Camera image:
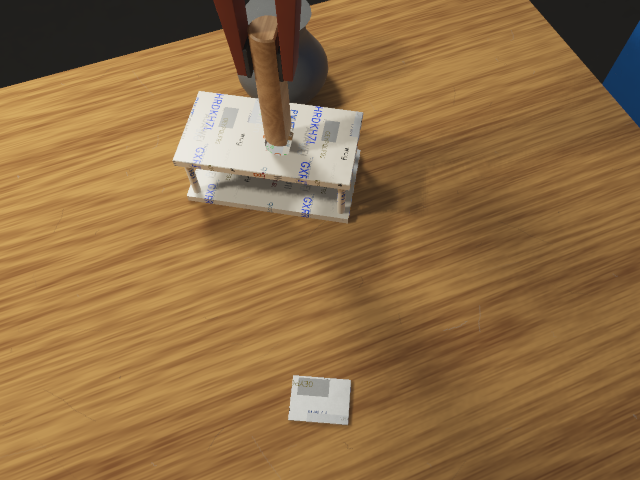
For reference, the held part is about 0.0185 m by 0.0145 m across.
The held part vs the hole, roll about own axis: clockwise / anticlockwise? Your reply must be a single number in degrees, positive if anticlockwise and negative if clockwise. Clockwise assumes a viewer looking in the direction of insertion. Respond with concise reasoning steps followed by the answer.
Across its tip, its midline runs from (269, 133) to (290, 136)
Matched to the hole, that would run from (269, 133) to (290, 136)
So it's rolled about 0°
=> 0
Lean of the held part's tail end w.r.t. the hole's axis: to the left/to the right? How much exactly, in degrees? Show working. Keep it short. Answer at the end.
Tip at (280, 135)
50 mm back along its center line: (272, 70)
If it were straight, that would be at (272, 70)
The difference has a component of 0.3 px to the left
At about 1.97 px/mm, that's 0.3 / 1.97 = 0.2 mm
Its tail end leans asin(0.2 / 50) = 0° that way
=> 0 deg
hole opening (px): (281, 142)
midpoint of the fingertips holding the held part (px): (268, 70)
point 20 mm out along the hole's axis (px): (278, 119)
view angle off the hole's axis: 40 deg
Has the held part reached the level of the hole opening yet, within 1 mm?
no
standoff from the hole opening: 7.2 mm
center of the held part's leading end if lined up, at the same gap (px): (280, 134)
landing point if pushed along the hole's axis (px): (281, 143)
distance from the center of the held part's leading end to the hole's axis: 0.7 mm
